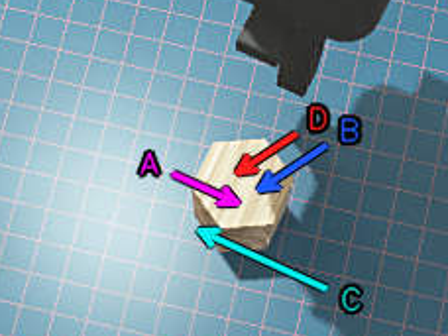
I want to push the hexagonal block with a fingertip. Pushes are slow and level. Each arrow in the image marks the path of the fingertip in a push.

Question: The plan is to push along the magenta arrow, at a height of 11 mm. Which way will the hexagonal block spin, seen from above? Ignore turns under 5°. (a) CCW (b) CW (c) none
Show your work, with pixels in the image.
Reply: The push goes from [174, 174] to [236, 202].
In the image, it goes mostly right.
The center of mass is at [241, 198]. Projected to the push's height, it's at [240, 204].
The push's line passes through the center of mass.
Pushing right, through the center of mass, slides it with almost no turn.
Answer: c
